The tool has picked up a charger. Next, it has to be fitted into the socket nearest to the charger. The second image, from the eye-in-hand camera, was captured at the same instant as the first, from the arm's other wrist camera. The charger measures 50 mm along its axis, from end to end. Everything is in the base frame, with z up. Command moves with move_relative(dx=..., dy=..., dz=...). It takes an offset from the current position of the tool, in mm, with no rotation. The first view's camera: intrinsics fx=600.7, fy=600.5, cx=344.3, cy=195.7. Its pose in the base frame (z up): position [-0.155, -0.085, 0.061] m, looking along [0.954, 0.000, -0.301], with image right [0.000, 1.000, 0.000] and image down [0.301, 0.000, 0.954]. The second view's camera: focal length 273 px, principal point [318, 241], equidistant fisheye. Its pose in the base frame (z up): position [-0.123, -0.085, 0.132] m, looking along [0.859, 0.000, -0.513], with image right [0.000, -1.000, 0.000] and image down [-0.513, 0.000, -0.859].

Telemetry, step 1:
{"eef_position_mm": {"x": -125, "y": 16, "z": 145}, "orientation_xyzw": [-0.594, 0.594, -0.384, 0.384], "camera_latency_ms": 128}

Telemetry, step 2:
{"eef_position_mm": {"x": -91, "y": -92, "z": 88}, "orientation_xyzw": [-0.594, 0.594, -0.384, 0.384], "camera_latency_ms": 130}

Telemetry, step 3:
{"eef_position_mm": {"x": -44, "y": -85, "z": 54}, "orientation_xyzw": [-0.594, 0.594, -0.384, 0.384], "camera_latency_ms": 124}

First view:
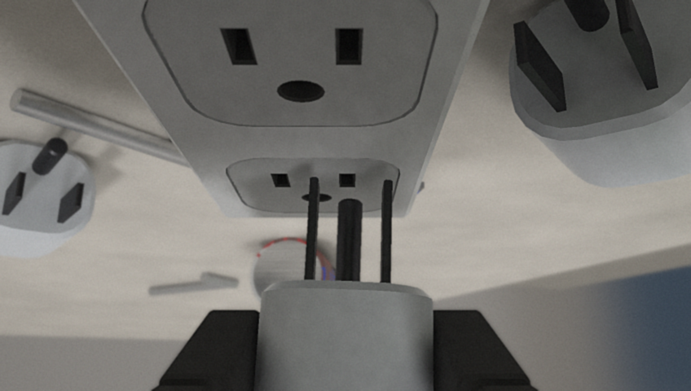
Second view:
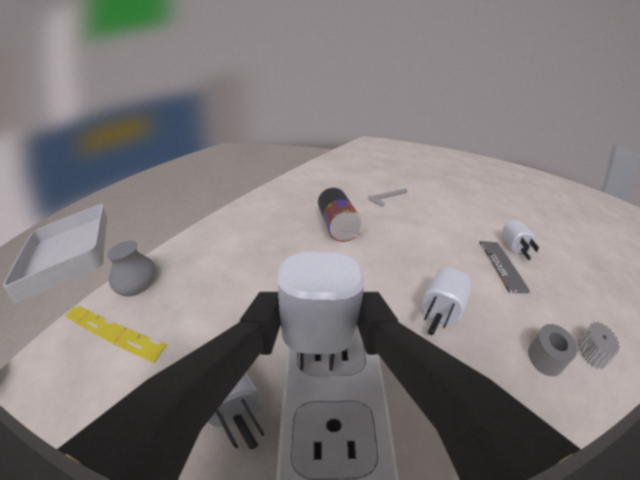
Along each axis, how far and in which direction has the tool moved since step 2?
{"x": 47, "y": 7, "z": -34}
